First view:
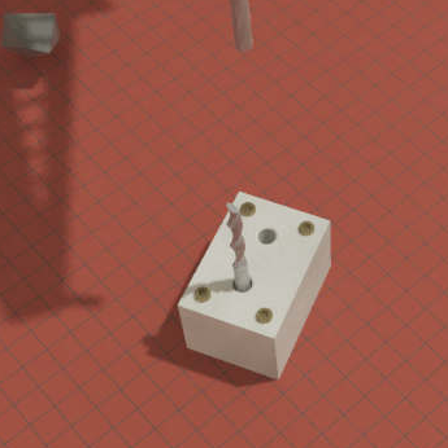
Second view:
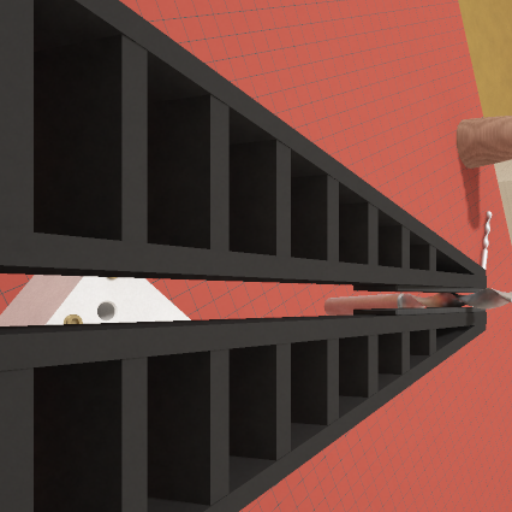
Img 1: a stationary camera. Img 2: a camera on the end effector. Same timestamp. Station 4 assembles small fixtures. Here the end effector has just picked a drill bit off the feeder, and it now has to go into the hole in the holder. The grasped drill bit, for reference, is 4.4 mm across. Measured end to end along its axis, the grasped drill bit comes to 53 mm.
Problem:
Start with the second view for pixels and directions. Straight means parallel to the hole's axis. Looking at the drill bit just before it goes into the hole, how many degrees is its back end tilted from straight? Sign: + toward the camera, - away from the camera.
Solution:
+7°
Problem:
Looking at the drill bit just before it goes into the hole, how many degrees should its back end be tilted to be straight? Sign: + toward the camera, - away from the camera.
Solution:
-7°
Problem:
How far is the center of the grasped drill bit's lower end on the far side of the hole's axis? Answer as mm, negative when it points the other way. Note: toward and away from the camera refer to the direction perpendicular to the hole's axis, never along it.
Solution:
-1.0
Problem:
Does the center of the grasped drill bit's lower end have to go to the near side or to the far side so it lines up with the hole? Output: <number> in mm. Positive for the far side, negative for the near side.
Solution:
1.0
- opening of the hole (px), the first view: [266, 235]
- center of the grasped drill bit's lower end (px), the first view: [244, 46]
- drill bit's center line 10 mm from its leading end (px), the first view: [240, 15]
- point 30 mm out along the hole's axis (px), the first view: [261, 178]
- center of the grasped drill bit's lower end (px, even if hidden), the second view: [329, 306]
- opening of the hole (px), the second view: [107, 311]
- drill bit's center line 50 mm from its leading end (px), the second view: [503, 297]
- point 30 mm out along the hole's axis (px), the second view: [175, 308]
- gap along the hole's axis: 85.7 mm
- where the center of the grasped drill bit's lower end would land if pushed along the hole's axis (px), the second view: [104, 314]
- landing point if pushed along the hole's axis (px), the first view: [262, 233]
